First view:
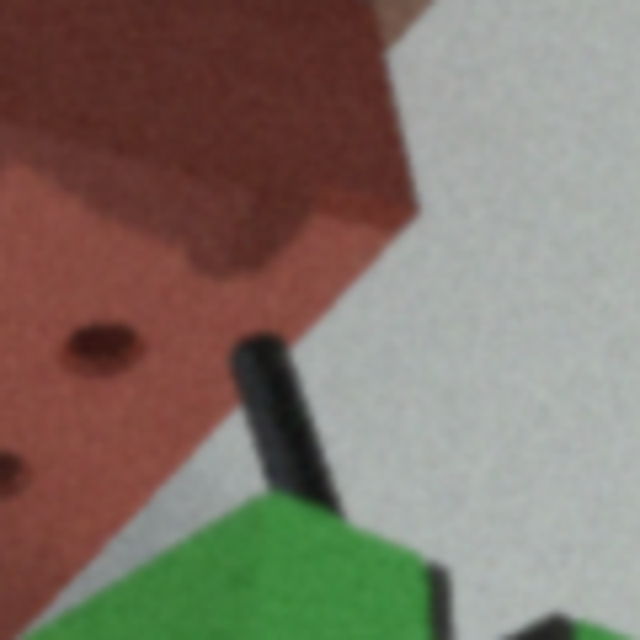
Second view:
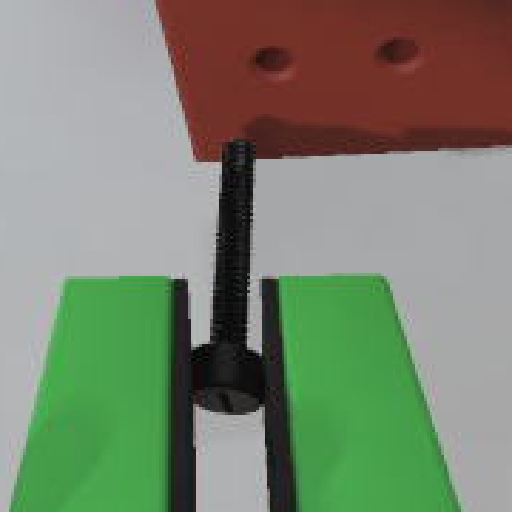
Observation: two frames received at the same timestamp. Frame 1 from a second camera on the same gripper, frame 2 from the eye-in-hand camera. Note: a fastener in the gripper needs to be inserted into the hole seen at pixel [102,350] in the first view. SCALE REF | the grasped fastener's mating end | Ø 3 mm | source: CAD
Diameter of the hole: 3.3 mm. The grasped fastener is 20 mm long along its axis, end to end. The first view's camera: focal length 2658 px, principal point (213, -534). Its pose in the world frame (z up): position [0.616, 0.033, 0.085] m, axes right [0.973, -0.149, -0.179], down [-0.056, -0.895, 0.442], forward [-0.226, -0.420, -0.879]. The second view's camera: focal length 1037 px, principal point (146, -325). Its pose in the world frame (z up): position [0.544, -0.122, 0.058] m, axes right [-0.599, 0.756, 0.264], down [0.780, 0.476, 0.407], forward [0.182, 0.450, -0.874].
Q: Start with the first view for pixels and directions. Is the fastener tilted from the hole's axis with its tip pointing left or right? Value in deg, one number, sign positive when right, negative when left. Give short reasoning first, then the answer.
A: Tip at (256, 351)
10 mm back along its center line: (318, 539)
If it were straight, that would be at (288, 555)
The difference has a component of 32.1 px right
At about 23.65 px/mm, that's 32.1 / 23.65 = 1.4 mm
Its rear end leans asin(1.4 / 10) = 8° that way, so its tip points left
Answer: -8

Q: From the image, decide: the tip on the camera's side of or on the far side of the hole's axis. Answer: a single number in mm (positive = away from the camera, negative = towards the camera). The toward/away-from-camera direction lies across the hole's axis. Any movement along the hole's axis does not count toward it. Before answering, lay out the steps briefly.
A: The first view: tip at (256, 351), hole at (102, 350)
The second view: tip at (239, 147), hole at (274, 64)
Let g be the gap along the axis, d the offset away from the first view's camera, and s the offset to the right in the first view
s ≈ 7.1 mm
In the first view it looks 0.9 mm out along the axis: 0.82 g + 0.57 d - 0.02 s = 0.9
In the second view it looks 6.9 mm out along the axis: 0.76 g - 0.49 d + 0.43 s = 6.9
Solving: g = 3.2 mm, d = -2.8 mm
Answer: -2.8

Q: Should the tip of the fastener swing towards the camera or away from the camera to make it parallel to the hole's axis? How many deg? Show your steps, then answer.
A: If it were straight, the fastener would be seen about 56° from end-on
It's seen about 53° from end-on
Its rear end leans 56 - 53 = 3° towards the camera, so its tip points away from the camera
Answer: 3° towards
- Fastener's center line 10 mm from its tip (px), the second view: (232, 264)
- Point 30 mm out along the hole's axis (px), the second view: (288, 447)
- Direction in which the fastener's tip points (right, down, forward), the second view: [0.12, -0.60, 0.79]
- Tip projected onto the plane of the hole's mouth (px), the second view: (239, 116)
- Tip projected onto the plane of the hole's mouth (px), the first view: (247, 291)
